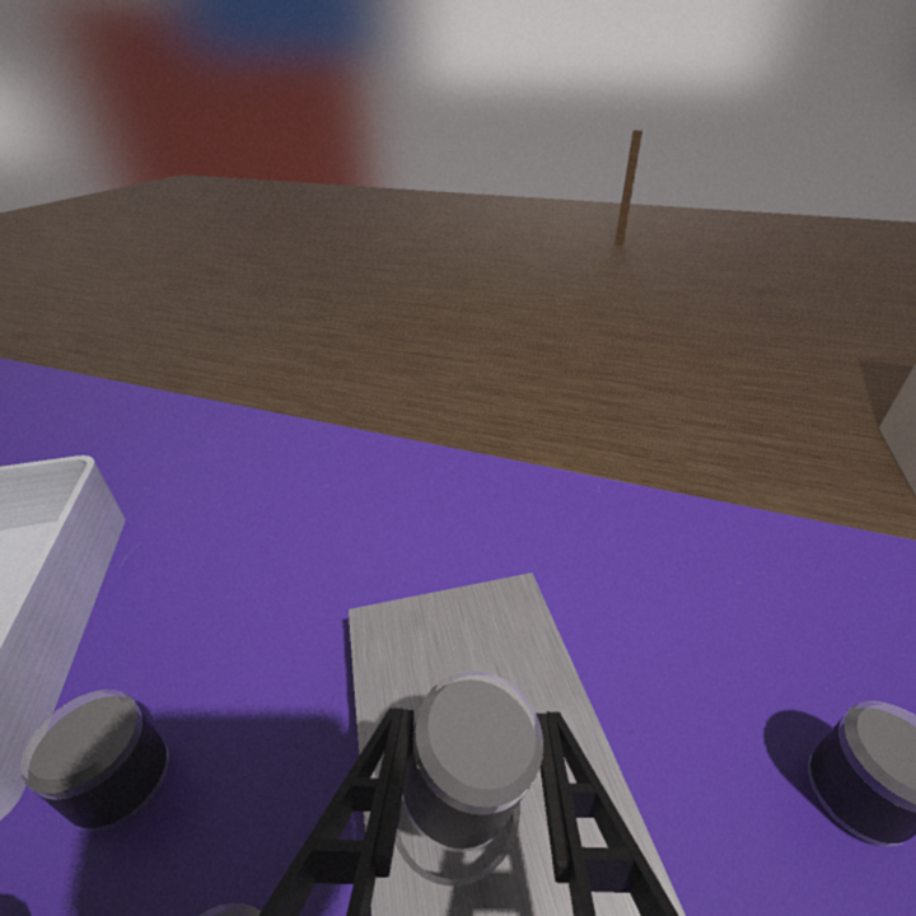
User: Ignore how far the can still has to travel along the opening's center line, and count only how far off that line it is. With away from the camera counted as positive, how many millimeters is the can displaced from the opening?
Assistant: -3.0 mm
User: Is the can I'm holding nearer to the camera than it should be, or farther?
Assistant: It's nearer than it should be.
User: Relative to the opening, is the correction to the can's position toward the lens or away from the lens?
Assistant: Away from the lens
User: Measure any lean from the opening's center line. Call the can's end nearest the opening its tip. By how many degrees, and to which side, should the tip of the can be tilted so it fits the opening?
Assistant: 11° to the right
